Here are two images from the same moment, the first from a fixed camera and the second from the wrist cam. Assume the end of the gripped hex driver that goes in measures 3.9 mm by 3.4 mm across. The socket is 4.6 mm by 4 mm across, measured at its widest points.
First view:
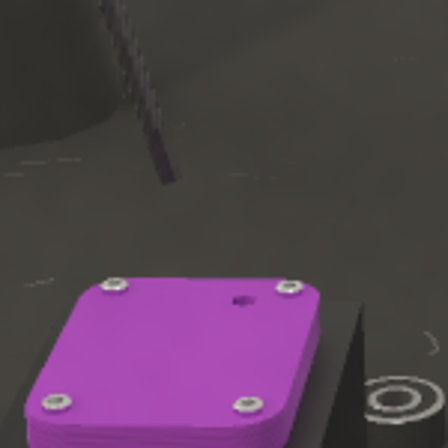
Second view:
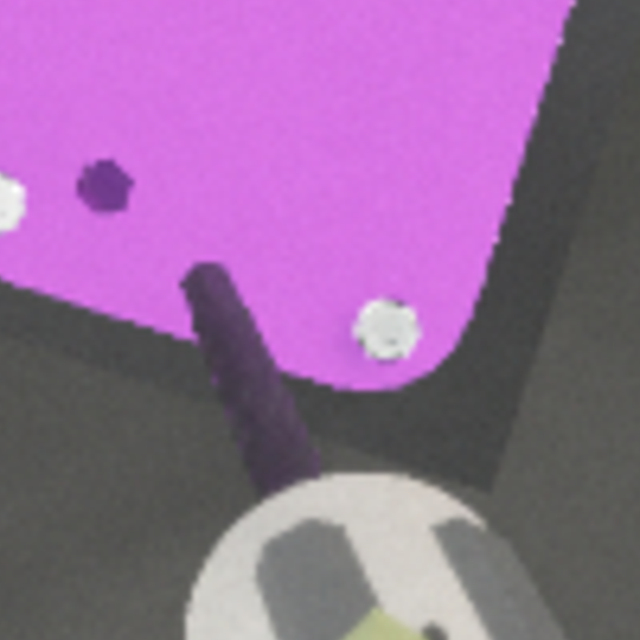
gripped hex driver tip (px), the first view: [171, 180]
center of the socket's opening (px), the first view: [244, 300]
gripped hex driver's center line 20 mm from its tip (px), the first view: [135, 72]
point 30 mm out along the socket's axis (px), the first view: [236, 136]
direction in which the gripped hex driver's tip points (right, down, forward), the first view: [0.28, 0.94, 0.19]
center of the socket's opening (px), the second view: [104, 187]
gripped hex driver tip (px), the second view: [207, 286]
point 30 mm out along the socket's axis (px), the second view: [17, 236]
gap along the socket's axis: 21.7 mm
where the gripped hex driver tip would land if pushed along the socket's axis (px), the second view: [251, 245]
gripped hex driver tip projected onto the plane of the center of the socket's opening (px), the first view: [177, 298]
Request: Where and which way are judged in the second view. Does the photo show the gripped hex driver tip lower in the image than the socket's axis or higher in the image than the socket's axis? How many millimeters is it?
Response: 4.3 mm lower
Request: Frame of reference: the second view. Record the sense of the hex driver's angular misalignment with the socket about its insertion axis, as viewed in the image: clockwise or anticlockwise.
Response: clockwise
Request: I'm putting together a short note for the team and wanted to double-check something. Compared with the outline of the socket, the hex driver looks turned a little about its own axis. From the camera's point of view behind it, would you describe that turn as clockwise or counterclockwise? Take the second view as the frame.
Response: Clockwise
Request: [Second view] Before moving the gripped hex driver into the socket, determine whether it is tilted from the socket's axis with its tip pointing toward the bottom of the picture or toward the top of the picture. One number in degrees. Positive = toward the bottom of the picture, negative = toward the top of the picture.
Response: -6
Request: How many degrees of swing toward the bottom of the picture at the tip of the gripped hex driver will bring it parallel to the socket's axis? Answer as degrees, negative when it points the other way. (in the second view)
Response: 6
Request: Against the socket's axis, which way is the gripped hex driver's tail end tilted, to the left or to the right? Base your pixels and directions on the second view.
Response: right
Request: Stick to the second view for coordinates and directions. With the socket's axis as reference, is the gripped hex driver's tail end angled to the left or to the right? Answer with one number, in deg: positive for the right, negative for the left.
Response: 14
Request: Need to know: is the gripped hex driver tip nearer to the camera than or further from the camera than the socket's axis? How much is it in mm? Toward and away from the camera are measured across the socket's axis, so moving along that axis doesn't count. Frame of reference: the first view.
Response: 3.0 mm further
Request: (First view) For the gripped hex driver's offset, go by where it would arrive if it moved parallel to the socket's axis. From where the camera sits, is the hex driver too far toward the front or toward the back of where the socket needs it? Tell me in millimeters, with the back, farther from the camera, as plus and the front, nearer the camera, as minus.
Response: +3.0 mm
